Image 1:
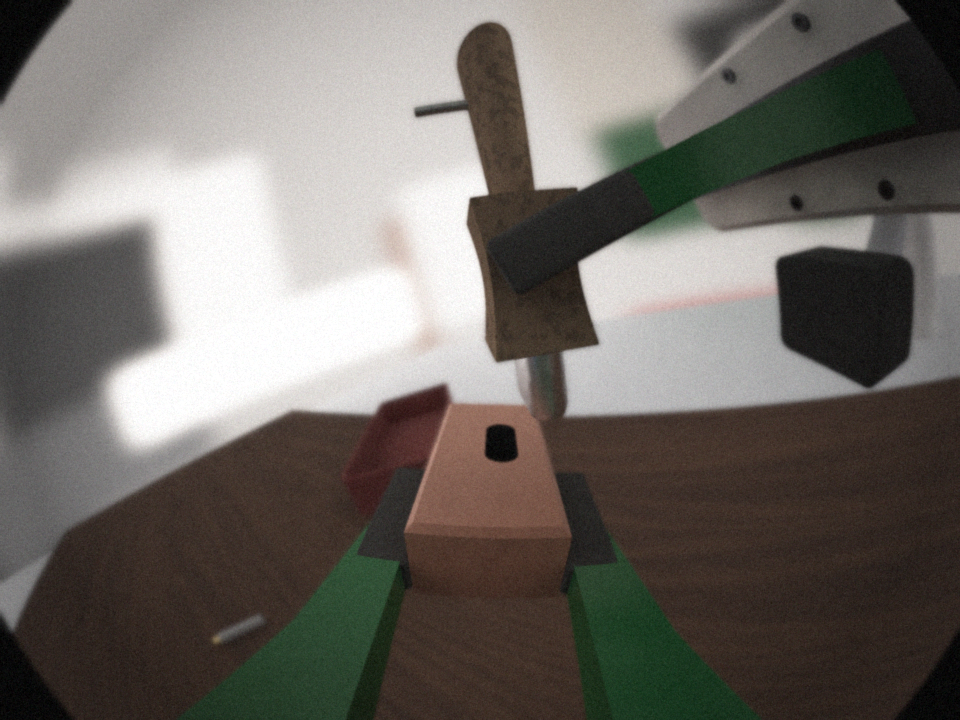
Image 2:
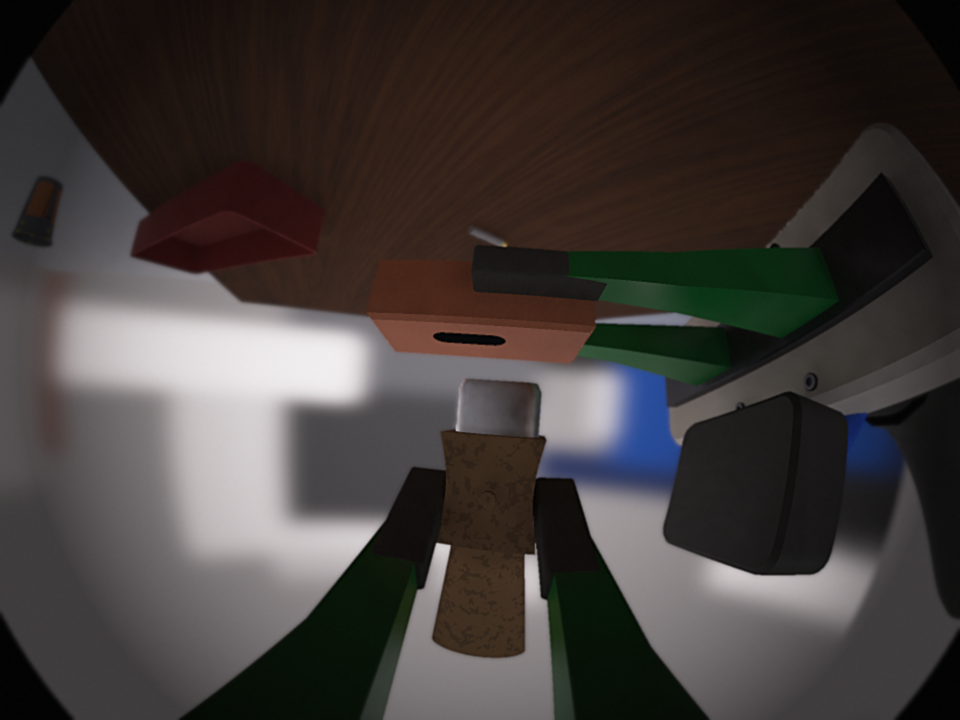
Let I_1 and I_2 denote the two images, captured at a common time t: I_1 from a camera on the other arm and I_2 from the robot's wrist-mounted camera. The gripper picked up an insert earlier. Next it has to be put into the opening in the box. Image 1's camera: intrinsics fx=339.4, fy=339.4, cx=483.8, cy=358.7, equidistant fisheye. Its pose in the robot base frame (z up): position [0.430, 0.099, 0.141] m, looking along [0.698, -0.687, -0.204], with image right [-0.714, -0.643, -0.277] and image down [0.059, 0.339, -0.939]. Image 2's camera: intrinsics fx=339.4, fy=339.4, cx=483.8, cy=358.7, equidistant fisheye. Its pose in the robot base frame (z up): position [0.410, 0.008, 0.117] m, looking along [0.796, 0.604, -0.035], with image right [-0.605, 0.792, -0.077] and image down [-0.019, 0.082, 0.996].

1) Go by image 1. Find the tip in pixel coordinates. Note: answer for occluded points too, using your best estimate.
(541,403)

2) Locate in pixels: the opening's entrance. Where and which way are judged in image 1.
(501,441)

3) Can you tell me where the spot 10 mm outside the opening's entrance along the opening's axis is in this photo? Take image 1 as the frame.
(502,397)

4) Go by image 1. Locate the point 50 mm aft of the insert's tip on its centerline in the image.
(497,124)

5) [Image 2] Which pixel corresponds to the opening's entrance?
(469,339)

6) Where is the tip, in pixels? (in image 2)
(500,381)

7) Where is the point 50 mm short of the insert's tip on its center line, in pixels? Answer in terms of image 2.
(482,597)

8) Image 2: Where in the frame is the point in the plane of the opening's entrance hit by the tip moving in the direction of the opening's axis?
(504,330)

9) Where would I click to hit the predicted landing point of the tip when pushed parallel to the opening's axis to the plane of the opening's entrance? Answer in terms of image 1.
(536,461)

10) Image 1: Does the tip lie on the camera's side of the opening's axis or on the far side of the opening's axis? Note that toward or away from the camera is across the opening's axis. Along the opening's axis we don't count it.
camera's side

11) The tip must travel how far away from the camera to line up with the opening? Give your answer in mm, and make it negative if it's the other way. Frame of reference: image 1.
+8

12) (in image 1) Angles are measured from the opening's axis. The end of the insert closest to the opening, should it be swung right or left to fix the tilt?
It should be swung left.

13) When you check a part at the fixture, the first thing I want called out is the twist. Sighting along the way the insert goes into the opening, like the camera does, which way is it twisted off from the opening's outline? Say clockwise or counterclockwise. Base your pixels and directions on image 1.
counterclockwise

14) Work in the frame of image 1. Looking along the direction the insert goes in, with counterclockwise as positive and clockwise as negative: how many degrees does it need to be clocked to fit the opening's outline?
-6.1°

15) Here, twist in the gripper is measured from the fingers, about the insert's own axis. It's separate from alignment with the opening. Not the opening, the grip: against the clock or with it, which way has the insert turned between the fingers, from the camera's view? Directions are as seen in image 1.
against

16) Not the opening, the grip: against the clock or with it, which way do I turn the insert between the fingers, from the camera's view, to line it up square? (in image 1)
with

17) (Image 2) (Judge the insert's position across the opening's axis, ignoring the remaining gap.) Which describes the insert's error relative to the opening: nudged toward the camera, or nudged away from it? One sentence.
It's nudged toward the camera.

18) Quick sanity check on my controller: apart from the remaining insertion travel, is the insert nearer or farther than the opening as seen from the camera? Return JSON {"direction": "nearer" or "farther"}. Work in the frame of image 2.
{"direction": "nearer"}
